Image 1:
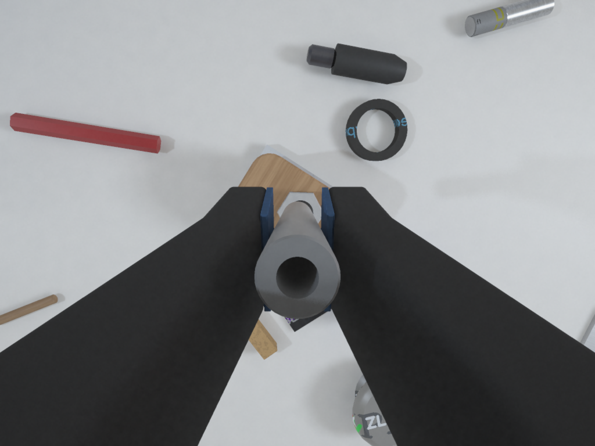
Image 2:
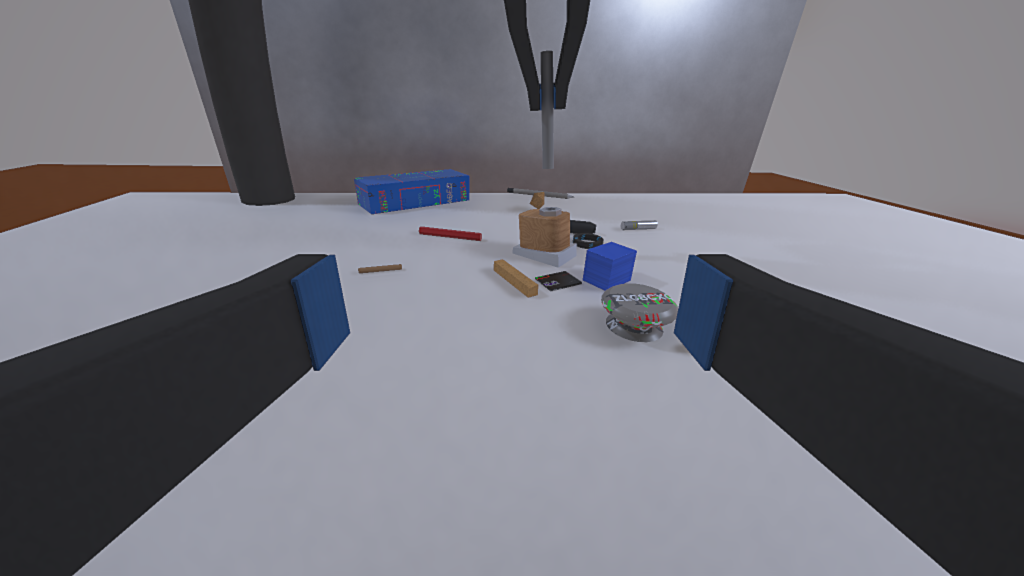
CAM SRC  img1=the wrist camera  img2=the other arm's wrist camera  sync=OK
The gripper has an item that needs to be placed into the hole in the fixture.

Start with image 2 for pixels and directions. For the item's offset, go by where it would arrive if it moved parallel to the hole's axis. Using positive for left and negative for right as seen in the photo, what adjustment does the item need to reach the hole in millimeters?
-1.4 mm
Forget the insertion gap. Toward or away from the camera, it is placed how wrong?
Too far away from the camera
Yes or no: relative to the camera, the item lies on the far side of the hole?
Yes
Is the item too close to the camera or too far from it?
Too far
